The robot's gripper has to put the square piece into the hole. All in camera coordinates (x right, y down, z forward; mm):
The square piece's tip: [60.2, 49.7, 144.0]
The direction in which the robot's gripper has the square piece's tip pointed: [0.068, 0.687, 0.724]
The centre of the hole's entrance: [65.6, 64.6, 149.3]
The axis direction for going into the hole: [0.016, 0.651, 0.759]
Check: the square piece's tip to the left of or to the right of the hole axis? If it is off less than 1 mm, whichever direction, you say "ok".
left
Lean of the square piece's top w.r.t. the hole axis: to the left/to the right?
left
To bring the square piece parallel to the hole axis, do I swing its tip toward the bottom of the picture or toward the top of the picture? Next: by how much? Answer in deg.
3° up
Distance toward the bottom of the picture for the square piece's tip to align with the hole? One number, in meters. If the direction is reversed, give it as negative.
+0.008
